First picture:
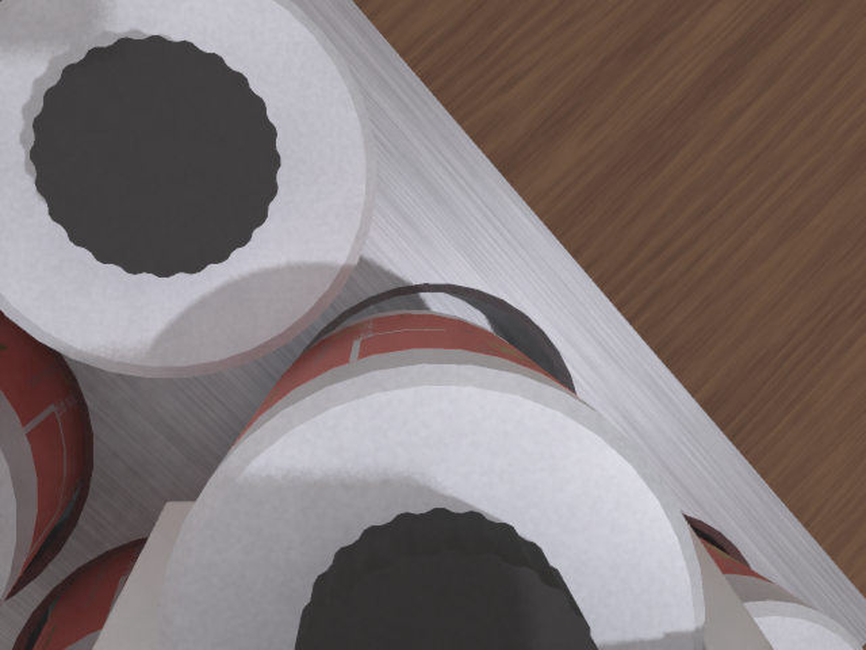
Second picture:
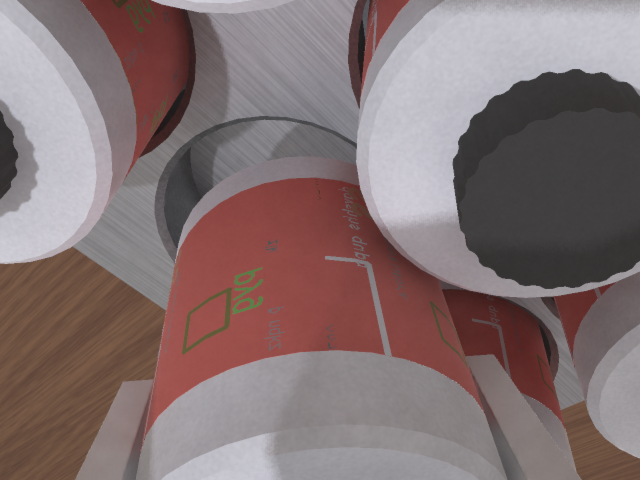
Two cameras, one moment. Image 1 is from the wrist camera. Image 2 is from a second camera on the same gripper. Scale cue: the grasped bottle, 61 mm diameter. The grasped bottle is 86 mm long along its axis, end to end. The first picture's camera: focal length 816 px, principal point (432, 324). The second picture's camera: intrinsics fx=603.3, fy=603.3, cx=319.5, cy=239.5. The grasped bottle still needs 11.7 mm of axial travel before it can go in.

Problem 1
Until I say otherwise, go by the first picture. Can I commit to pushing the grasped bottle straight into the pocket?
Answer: No. Swing the grasped bottle's back end 10° right, pivoting on its leading end. Shift the grasped bottle 7 mm right. Then push it straight in.
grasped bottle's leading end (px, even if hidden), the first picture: (410, 462)
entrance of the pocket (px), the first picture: (433, 443)
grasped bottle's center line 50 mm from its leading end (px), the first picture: (425, 560)
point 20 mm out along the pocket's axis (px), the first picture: (457, 466)
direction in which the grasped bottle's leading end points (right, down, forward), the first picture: [-0.07, -0.10, 0.99]
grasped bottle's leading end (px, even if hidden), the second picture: (301, 258)
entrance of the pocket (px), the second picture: (279, 231)
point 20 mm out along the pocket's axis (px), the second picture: (267, 281)
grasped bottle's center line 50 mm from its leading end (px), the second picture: (314, 426)
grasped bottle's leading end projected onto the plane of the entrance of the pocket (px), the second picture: (306, 229)
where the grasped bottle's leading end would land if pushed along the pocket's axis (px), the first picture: (399, 448)
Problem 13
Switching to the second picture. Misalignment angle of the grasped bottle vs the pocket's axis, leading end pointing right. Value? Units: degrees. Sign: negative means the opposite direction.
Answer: -9
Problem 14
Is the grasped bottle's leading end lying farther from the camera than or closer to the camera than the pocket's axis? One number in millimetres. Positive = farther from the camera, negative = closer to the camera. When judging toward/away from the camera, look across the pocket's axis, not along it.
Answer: -2
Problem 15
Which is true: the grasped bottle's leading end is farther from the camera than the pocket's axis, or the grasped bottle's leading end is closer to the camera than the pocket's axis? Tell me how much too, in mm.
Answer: closer, 2 mm
